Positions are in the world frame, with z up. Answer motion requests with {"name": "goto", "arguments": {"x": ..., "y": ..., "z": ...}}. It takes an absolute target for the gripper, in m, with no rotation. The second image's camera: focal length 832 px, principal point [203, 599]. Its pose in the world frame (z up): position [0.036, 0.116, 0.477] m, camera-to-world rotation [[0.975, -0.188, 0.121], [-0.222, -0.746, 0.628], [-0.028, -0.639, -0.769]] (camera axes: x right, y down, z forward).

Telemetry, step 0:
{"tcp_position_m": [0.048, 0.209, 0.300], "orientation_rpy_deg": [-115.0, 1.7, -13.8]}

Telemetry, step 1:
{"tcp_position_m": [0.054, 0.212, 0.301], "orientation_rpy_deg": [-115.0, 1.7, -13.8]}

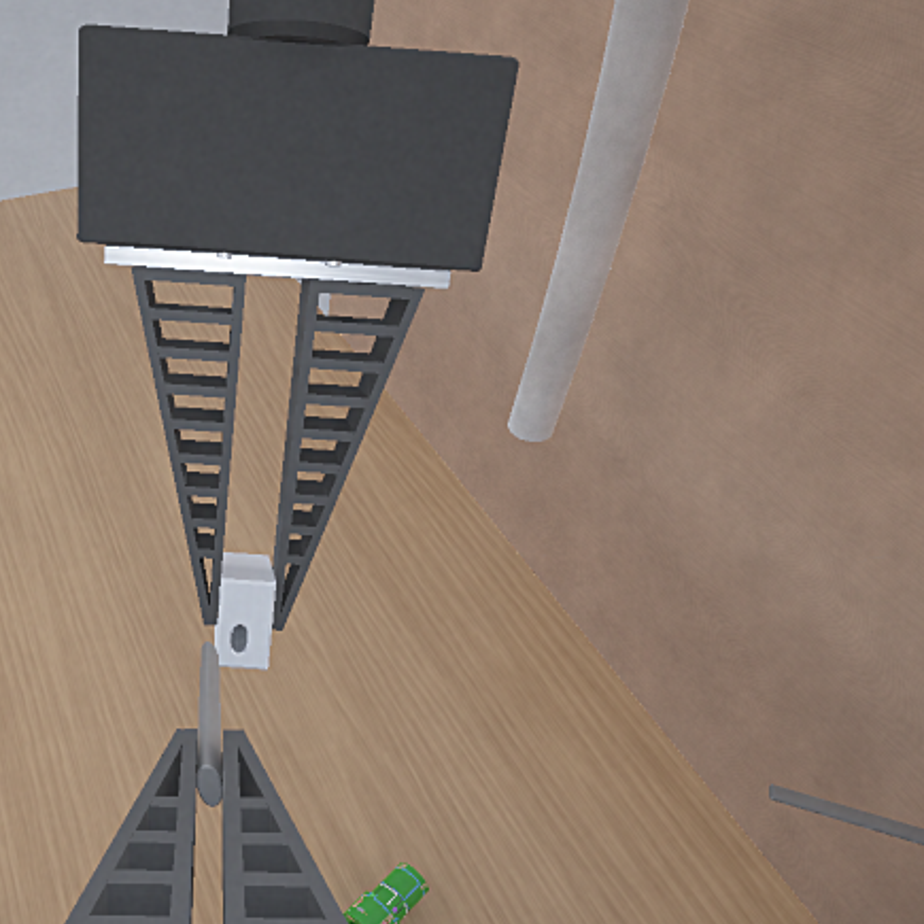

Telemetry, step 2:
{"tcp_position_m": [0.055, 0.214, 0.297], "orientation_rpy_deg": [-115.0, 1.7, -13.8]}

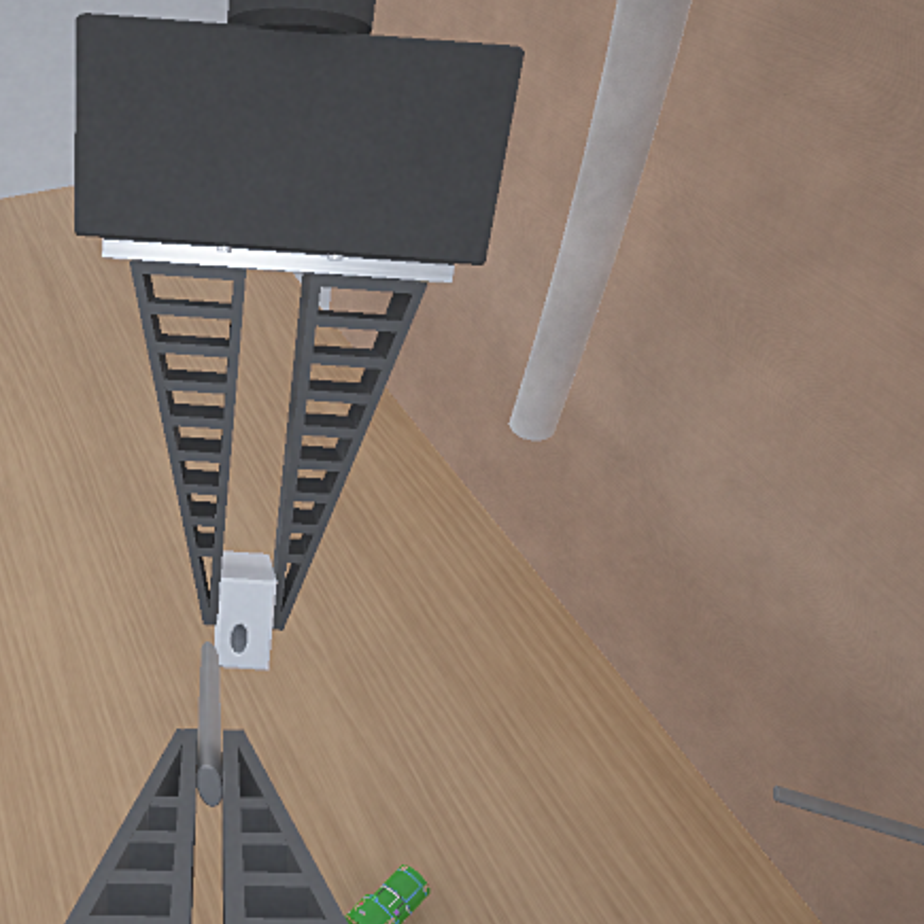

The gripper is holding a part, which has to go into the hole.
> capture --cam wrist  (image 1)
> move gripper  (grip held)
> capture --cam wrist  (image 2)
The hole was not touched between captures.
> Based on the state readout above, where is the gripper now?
[0.055, 0.214, 0.297]
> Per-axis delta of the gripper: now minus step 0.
[0.007, 0.005, -0.003]
